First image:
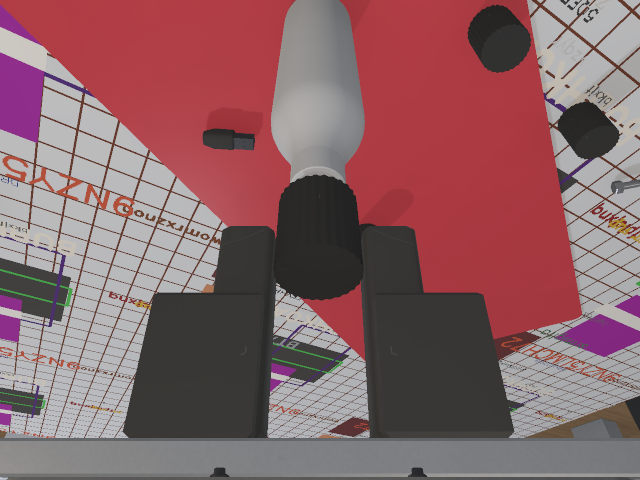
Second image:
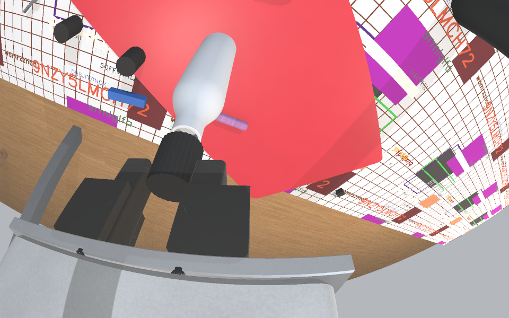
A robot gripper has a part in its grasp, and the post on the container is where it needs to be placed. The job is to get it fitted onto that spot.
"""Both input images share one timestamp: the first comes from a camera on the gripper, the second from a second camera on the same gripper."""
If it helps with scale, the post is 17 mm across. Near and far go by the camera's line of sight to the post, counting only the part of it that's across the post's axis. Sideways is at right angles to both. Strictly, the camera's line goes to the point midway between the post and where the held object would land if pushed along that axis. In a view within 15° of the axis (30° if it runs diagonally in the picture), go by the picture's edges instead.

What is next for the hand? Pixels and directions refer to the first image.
It's lined up and straight, so push it straight on.
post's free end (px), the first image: (318, 189)
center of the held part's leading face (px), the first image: (318, 205)
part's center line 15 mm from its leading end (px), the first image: (318, 243)
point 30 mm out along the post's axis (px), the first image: (318, 268)
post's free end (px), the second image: (185, 137)
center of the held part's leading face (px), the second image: (182, 147)
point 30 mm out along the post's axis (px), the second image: (171, 184)
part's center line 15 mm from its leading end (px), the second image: (175, 170)
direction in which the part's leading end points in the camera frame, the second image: [0.02, -0.76, 0.65]
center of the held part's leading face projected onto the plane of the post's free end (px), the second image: (185, 138)
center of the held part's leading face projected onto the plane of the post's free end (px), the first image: (317, 189)
